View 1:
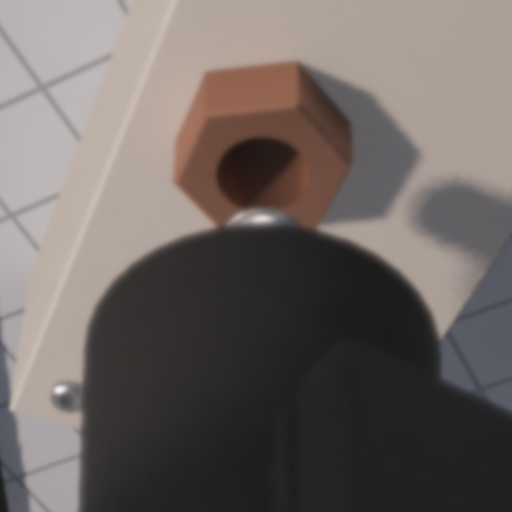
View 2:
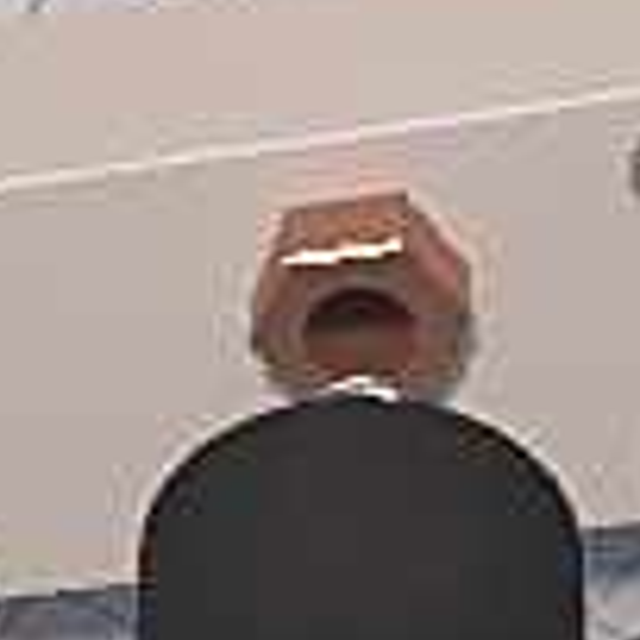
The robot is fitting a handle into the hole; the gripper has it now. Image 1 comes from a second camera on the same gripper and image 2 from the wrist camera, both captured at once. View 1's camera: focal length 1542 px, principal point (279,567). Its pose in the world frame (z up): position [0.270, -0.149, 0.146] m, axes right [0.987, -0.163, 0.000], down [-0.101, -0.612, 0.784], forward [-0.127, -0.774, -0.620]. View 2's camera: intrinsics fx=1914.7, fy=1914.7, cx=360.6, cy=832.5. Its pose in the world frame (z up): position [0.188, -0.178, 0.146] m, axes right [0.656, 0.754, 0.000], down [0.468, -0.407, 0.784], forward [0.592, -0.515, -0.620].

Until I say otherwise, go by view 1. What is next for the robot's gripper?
It's lined up and straight, so slide it straight in.
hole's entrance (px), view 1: (262,175)
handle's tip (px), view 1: (263,241)
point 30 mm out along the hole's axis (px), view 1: (259,412)
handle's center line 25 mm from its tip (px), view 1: (261,451)
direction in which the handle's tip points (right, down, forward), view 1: [0.00, -0.78, 0.62]
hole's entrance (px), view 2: (360,336)
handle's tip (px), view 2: (361,420)
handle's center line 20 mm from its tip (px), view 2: (361,623)
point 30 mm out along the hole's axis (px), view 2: (360,630)
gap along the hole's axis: 9.2 mm
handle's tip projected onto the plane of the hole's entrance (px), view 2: (361,338)
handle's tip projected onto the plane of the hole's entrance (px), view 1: (264,176)
